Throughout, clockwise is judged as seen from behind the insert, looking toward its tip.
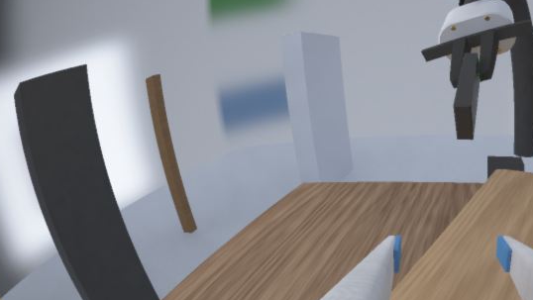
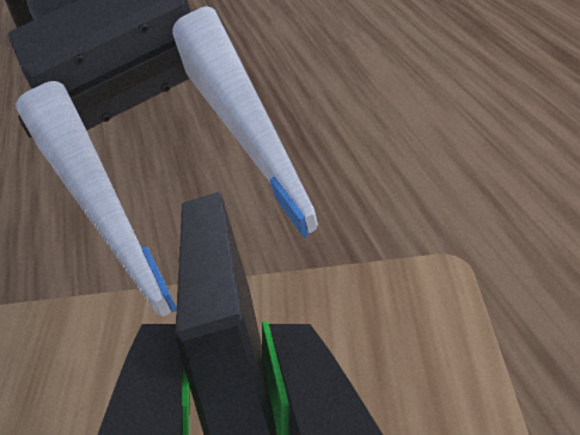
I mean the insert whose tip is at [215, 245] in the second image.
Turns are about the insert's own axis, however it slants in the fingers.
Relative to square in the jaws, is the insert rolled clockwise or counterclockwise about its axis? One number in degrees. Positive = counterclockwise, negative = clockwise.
16
